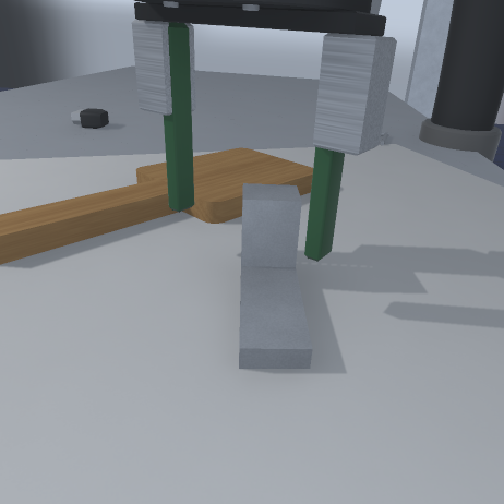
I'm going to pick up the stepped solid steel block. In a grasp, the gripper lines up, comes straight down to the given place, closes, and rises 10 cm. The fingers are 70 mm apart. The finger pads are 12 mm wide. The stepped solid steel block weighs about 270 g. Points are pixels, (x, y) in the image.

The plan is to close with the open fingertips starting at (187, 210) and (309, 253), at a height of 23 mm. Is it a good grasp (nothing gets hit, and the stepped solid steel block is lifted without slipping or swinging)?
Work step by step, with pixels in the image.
Way in: clear.
The fingers overlap it by 18 mm from their tips.
They only catch its edge, so the first finger pushes it aside.
Answer: No
